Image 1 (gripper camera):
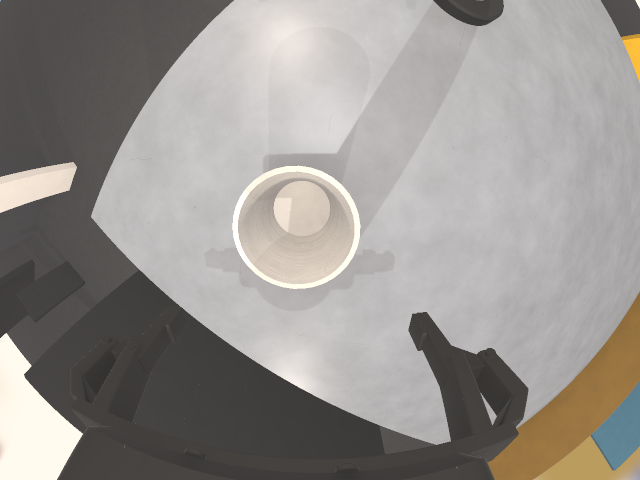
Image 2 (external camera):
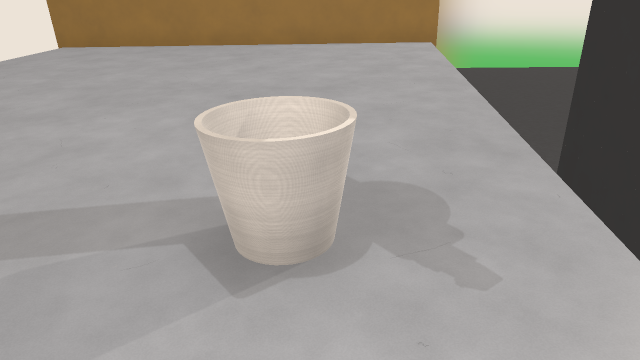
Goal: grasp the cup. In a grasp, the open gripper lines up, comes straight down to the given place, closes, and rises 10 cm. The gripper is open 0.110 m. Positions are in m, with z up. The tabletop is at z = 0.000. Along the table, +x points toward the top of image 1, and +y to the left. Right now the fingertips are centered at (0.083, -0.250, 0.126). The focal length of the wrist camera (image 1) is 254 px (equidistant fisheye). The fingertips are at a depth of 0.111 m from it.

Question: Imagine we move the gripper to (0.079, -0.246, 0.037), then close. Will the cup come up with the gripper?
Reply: No

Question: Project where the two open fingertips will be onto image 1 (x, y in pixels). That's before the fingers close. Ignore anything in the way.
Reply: (230, 255) and (368, 257)

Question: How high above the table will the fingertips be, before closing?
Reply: 0.037 m

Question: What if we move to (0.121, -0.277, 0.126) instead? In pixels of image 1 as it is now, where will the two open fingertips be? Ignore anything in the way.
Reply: (220, 244) and (474, 247)

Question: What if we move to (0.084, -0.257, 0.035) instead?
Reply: (242, 248) and (381, 250)
